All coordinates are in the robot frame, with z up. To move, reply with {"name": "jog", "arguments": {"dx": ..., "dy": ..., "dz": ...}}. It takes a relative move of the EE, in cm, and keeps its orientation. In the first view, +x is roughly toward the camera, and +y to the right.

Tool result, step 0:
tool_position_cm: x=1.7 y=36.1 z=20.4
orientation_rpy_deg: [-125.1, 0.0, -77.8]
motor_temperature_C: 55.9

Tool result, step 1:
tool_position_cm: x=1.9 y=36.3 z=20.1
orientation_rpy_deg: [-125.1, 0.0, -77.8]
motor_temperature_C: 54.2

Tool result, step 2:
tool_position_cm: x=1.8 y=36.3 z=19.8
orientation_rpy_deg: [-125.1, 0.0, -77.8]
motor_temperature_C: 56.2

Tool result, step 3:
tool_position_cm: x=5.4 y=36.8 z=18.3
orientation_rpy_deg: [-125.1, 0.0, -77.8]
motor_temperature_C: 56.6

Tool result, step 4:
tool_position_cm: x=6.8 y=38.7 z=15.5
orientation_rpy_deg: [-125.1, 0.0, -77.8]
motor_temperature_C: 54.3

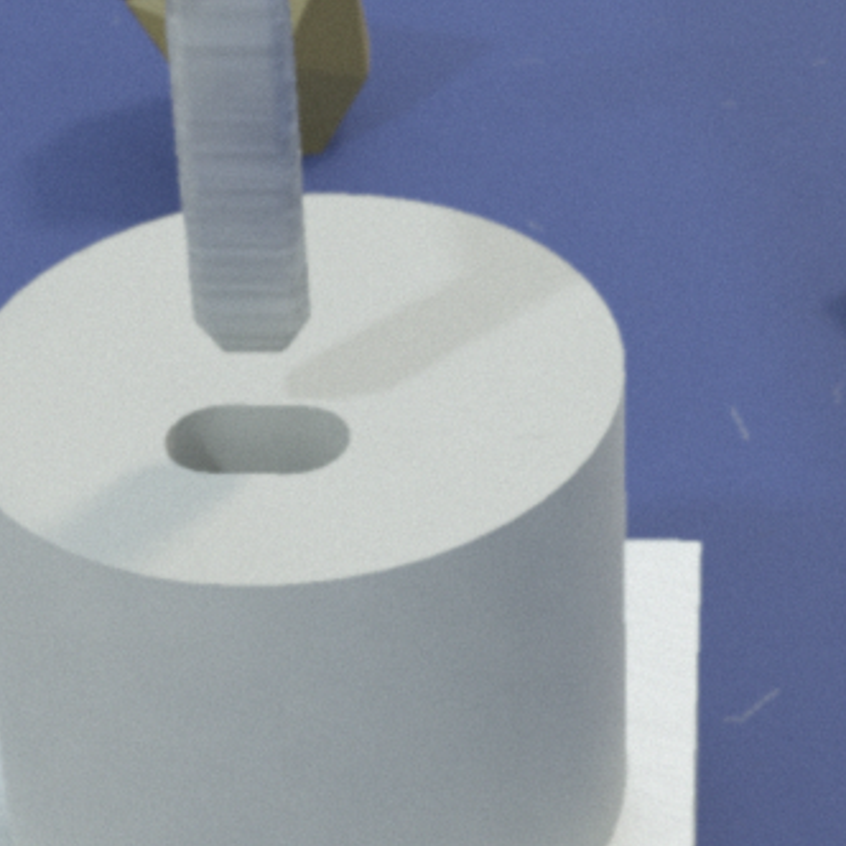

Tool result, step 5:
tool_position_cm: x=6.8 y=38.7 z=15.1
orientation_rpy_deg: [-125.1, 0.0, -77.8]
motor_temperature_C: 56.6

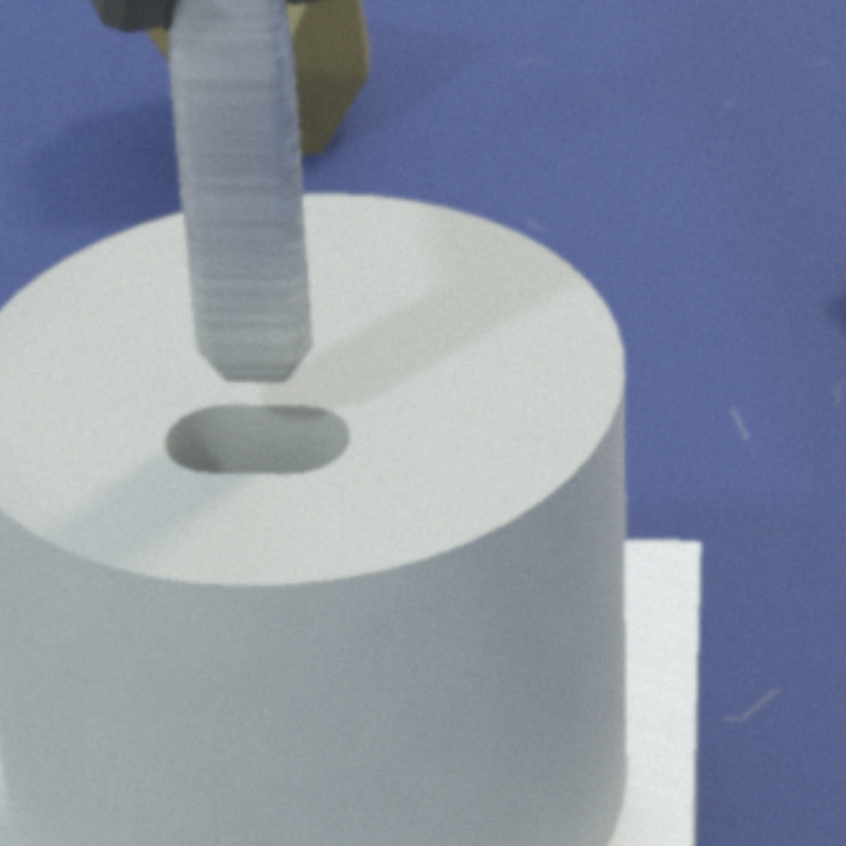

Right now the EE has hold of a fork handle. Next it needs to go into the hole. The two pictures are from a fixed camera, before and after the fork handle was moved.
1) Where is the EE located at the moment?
x=6.8 y=38.7 z=15.1
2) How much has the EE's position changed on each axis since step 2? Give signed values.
x=5.0 y=2.4 z=-4.7
